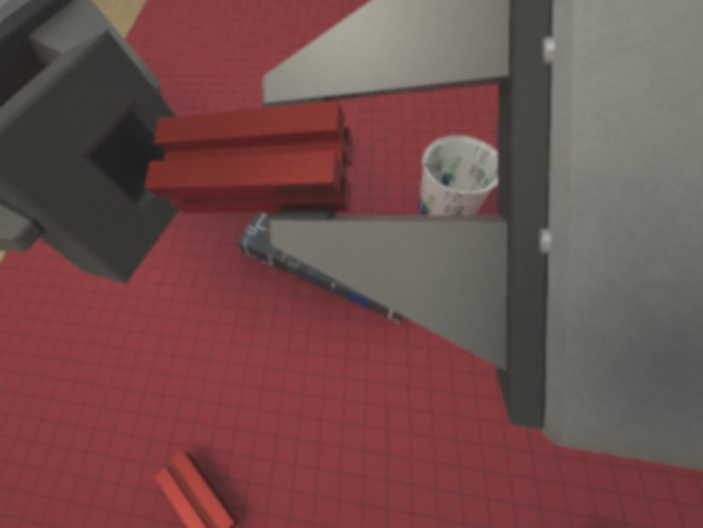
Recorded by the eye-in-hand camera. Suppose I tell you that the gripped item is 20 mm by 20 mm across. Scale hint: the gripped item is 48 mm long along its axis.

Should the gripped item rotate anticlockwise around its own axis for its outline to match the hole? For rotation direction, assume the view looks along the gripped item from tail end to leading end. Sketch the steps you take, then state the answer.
Across its leading end, its midline runs from (166, 201) to (179, 136)
Matched to the hole, that would run from (159, 194) to (185, 144)
So it's rolled about 22° anticlockwise
So: No
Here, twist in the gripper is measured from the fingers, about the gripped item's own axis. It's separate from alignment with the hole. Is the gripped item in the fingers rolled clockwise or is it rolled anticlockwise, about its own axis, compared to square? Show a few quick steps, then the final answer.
Across its leading end, its midline runs from (166, 201) to (179, 136)
Square in the fingers, that would run from (175, 203) to (170, 131)
So it's rolled about 26° clockwise
So: Clockwise
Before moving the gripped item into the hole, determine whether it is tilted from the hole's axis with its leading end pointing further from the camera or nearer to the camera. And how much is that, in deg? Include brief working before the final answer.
If it were straight, the gripped item would be seen about 35° from end-on
It's seen about 56° from end-on
Its tail end leans 56 - 35 = 21° further from the camera, so its leading end points nearer to the camera
So: Nearer, 21°
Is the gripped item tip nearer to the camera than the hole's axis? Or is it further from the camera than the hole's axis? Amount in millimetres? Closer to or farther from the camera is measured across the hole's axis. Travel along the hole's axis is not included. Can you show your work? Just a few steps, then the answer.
Leading end at (172, 167), hole at (137, 157)
Gap along the axis ≈ 16.7 mm
Pushed straight in, it lands at (141, 169)
Its miss has a component of 2.0 px further from the camera
Scale that way ≈ 2.9 px/mm
Offset = 2.0 / 2.9 = 0.7 mm
So: Further, 0.7 mm
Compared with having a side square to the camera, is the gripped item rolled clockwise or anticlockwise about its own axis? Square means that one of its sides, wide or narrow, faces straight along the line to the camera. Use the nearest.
Clockwise
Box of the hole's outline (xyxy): [91, 109, 176, 204]
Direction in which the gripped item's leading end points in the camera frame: [-0.93, 0.01, 0.38]
